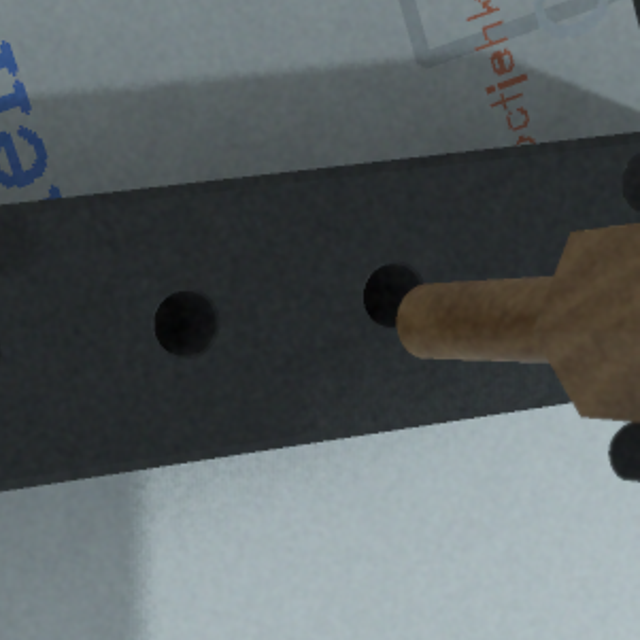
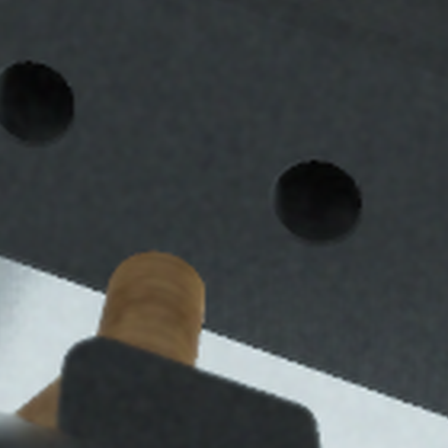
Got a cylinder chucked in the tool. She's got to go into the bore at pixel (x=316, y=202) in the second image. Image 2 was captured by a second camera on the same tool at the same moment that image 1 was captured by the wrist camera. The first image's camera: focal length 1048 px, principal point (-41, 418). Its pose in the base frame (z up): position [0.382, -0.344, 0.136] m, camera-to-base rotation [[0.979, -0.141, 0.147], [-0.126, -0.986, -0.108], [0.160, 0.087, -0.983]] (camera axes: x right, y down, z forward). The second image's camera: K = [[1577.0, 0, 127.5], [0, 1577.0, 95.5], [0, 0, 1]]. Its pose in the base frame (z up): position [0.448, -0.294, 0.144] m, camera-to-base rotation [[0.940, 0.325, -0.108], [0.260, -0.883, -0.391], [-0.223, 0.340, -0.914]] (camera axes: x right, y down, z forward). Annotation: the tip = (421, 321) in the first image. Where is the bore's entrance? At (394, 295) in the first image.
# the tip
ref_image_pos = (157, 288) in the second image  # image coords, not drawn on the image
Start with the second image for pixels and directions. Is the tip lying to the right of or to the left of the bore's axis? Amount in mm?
9.2 mm left
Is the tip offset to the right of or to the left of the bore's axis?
Left
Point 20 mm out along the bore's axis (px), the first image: (511, 289)
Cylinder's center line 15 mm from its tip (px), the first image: (547, 319)
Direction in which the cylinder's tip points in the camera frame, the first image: [-0.28, -0.08, 0.96]
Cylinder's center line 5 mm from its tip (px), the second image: (150, 324)
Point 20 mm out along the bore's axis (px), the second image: (284, 315)
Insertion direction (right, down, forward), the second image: [0.22, -0.34, 0.91]
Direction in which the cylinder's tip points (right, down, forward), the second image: [0.11, -0.39, 0.92]
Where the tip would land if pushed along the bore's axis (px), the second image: (204, 185)
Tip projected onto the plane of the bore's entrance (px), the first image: (321, 321)
